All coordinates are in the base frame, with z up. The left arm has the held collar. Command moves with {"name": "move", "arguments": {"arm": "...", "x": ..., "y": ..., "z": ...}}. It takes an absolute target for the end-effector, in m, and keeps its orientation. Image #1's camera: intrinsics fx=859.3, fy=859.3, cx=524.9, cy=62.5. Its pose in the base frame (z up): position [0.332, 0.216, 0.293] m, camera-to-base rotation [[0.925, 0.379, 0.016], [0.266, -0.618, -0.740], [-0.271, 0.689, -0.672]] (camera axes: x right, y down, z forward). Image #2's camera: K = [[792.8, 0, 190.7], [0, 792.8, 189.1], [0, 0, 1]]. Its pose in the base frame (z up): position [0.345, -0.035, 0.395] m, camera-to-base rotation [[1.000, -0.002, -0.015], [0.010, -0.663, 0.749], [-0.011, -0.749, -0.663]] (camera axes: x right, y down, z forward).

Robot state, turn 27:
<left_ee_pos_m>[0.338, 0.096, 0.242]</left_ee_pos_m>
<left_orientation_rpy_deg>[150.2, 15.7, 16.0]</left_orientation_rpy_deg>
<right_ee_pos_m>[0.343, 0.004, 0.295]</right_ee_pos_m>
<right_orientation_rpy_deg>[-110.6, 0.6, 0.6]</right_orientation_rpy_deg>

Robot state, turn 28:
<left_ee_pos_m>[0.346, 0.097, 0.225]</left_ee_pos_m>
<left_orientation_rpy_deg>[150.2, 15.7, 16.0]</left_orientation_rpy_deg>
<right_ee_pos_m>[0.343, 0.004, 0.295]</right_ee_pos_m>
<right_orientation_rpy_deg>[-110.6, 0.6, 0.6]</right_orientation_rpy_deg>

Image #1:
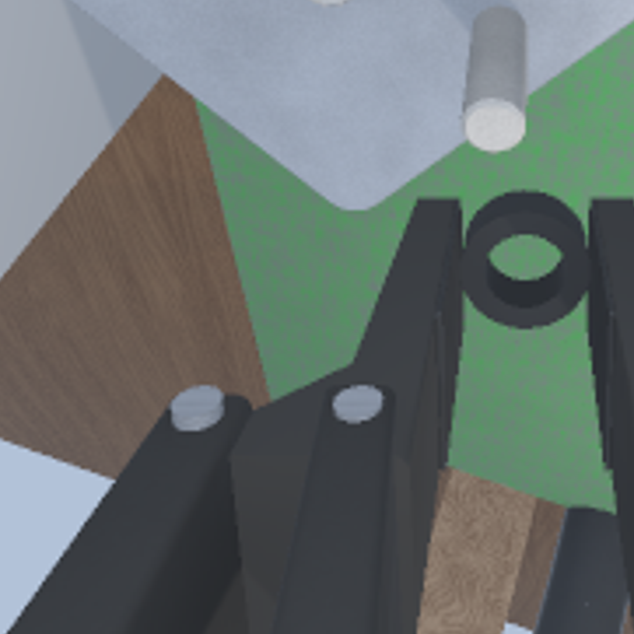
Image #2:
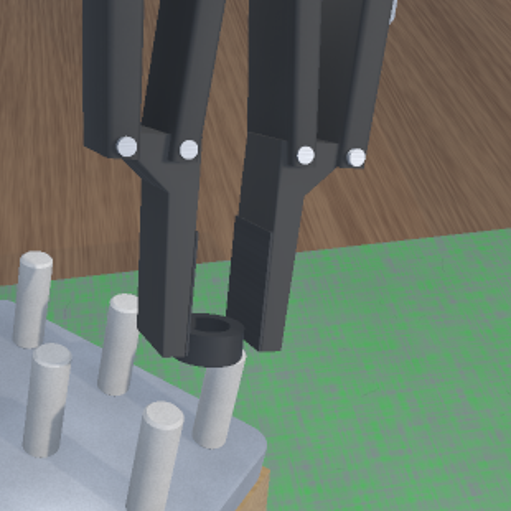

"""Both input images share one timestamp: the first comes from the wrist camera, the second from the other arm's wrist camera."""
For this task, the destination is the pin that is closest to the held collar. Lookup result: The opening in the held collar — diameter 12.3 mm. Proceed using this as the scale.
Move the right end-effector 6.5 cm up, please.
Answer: {"name": "move", "arguments": {"arm": "right", "x": 0.343, "y": 0.004, "z": 0.360}}

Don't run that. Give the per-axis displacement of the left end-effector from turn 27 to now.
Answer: [0.008, 0.001, -0.017]

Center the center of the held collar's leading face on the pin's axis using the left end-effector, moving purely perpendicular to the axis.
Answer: {"name": "move", "arguments": {"arm": "left", "x": 0.339, "y": 0.100, "z": 0.225}}
